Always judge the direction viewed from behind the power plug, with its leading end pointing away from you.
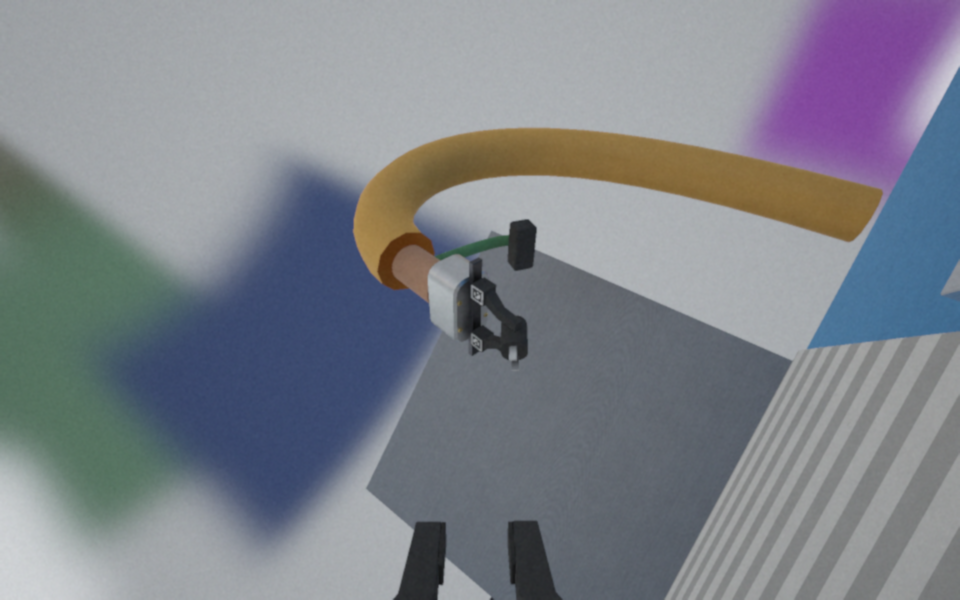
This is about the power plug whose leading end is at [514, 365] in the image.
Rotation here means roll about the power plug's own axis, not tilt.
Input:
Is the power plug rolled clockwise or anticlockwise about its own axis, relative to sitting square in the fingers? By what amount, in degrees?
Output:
clockwise, 13°
